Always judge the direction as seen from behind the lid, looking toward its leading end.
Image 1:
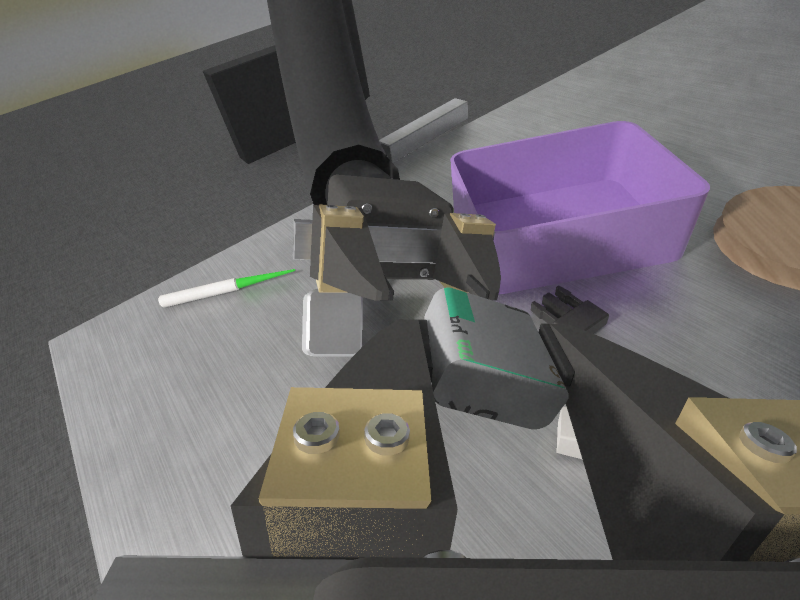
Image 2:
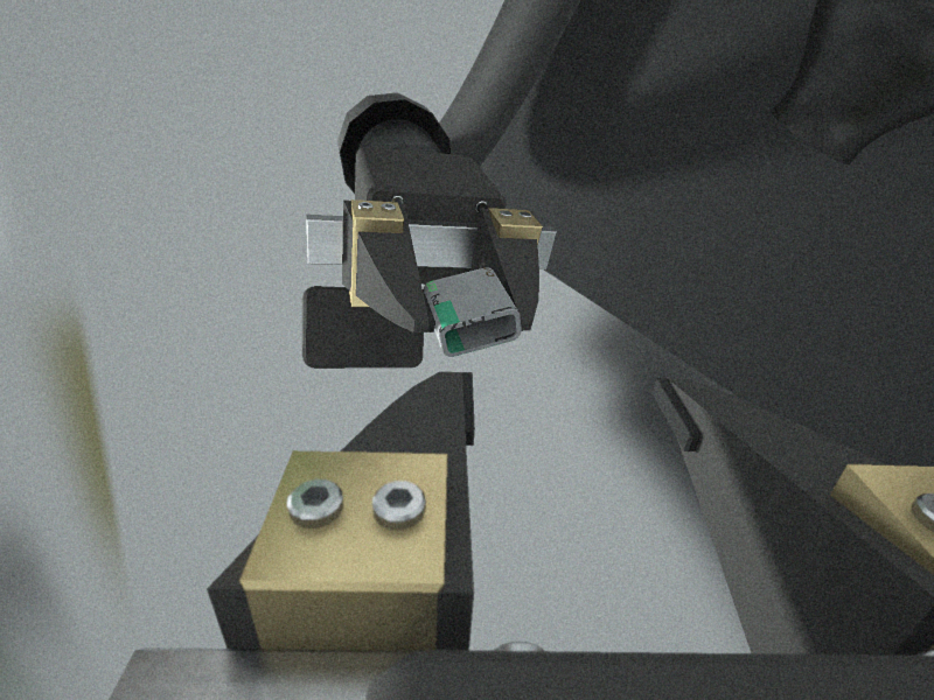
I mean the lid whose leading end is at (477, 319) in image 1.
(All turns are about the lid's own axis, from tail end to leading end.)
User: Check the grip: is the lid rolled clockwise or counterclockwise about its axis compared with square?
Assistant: clockwise

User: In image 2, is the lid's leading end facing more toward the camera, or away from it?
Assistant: toward

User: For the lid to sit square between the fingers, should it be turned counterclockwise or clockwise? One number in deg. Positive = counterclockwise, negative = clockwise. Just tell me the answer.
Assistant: +17
